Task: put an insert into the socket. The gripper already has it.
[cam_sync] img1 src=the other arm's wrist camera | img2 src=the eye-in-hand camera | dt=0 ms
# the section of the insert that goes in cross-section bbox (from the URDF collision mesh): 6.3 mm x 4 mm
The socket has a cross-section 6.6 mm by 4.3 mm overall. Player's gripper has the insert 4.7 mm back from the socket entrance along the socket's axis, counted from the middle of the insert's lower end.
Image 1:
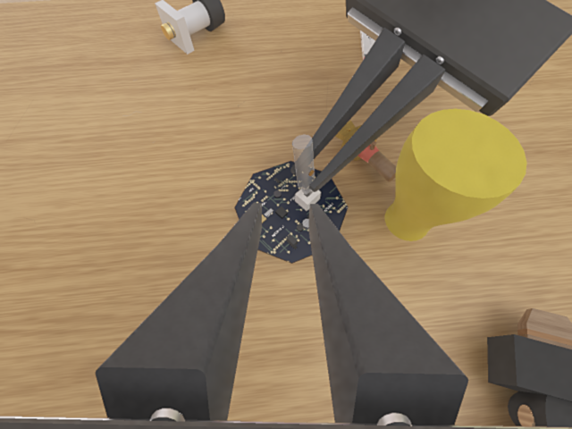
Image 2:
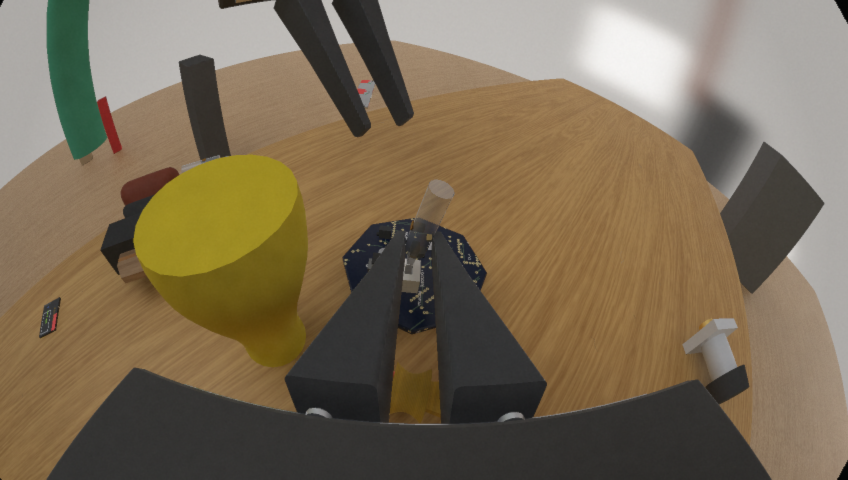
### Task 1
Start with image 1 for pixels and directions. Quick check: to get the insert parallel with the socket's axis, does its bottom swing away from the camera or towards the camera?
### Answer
away
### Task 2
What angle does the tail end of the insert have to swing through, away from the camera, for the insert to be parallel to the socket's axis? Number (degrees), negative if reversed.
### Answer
-7
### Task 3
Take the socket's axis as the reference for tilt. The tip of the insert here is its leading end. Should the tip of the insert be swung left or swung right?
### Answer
It should be swung left.
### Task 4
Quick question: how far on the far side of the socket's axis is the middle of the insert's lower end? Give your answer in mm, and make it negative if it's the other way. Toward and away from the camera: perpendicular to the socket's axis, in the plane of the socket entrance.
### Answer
-1.7
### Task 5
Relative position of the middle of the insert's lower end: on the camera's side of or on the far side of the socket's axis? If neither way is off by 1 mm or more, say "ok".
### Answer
camera's side
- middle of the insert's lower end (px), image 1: (307, 191)
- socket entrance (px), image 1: (308, 193)
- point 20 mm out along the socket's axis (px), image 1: (309, 179)
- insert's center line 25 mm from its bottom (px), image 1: (304, 169)
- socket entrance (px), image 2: (408, 269)
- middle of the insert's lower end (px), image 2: (409, 261)
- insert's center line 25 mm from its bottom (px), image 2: (423, 229)
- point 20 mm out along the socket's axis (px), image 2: (412, 244)
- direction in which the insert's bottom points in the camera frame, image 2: [-0.30, 0.66, 0.69]
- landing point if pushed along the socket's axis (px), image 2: (408, 266)
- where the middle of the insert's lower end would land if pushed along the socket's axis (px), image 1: (306, 194)
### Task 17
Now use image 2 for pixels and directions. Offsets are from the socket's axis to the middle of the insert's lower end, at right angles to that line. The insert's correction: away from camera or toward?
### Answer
Toward the camera.
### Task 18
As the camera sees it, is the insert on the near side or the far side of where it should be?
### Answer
the far side
